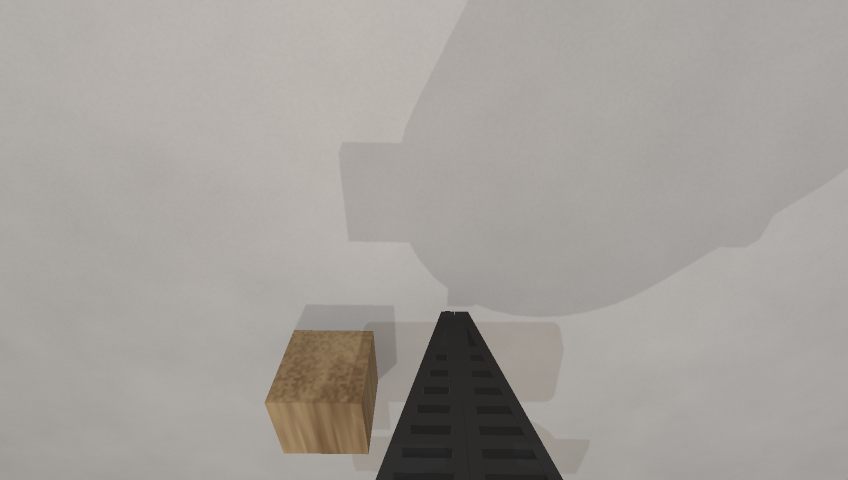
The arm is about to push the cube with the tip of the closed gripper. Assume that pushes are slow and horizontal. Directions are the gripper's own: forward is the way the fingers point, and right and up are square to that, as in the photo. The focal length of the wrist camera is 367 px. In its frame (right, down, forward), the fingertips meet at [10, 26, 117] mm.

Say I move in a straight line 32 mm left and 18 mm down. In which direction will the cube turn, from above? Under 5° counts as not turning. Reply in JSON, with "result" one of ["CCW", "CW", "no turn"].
{"result": "CCW"}

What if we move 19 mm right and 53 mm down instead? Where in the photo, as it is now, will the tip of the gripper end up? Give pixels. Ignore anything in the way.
[493, 417]
